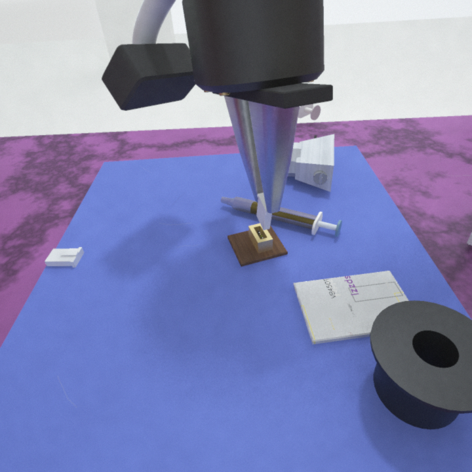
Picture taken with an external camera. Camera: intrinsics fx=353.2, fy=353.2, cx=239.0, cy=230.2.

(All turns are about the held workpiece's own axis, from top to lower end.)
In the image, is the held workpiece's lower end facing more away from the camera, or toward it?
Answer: Away
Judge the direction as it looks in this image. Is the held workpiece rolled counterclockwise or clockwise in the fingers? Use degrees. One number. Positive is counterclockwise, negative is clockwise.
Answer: -0.3
